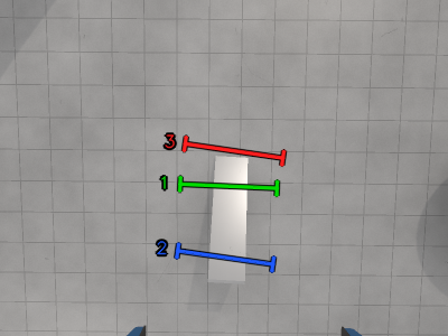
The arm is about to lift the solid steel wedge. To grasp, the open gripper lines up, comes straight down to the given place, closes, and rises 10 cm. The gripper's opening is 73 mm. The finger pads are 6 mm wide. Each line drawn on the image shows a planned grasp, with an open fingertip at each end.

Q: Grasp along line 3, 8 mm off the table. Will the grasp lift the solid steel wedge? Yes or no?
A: No
